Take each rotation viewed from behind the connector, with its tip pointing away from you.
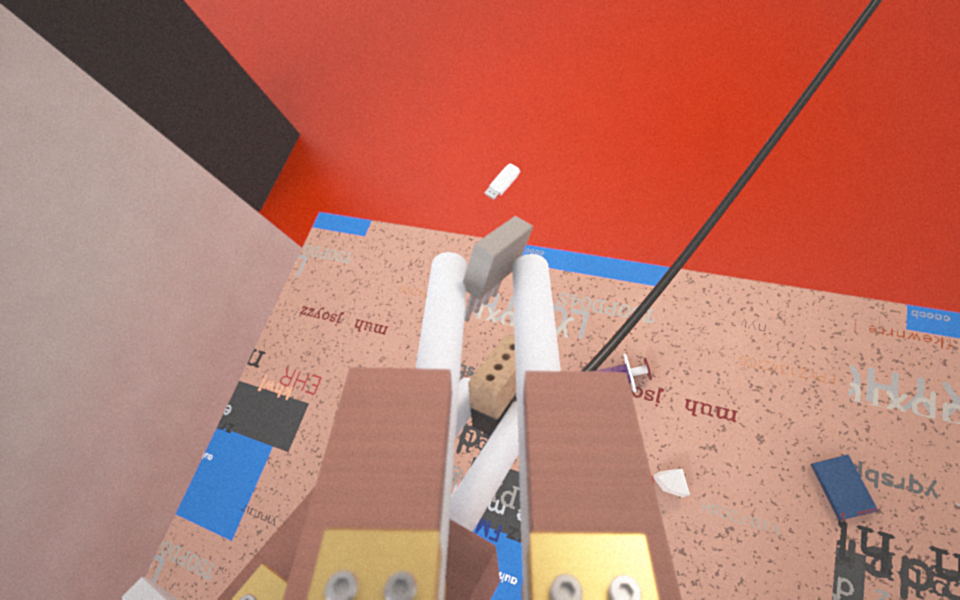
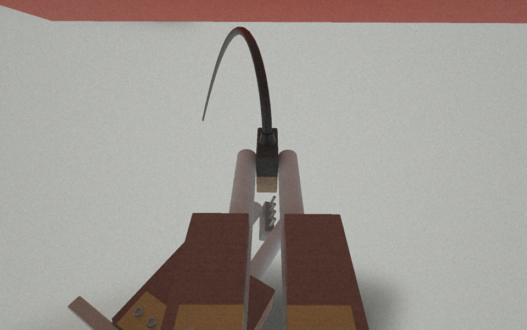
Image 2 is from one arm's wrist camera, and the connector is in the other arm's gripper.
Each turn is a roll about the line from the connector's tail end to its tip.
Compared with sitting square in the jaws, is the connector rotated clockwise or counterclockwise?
Clockwise
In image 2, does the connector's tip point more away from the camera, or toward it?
Toward
